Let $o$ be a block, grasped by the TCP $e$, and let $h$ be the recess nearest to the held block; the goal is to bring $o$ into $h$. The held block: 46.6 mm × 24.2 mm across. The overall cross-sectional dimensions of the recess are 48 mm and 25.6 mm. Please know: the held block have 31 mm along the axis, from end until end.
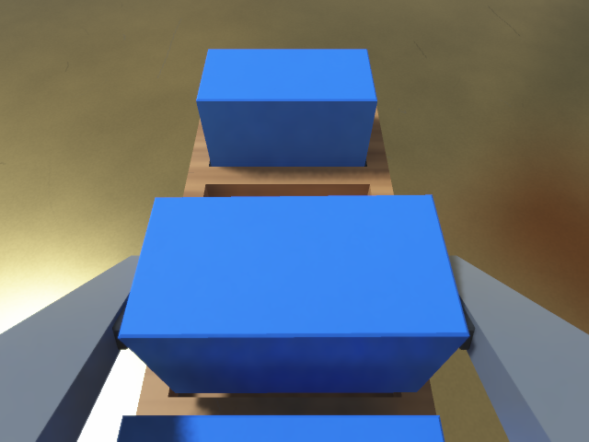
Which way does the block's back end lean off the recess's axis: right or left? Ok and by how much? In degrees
left, 1°

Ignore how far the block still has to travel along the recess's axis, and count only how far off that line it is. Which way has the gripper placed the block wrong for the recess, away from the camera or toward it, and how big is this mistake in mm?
Toward the camera, 1.2 mm.

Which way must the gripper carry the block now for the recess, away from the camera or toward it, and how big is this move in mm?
Away from the camera, 1.2 mm.

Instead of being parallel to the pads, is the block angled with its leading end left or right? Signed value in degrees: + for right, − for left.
1
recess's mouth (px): x=285, y=336
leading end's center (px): x=295, y=332
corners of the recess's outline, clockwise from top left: x=187, y=285, x=385, y=285, x=401, y=397, x=167, y=397
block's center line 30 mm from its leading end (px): x=293, y=260
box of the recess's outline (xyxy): [167, 285, 401, 397]
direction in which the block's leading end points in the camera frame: [0.01, 0.59, 0.81]
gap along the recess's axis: 5.3 mm
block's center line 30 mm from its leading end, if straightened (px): x=296, y=258
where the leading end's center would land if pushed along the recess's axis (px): x=295, y=341
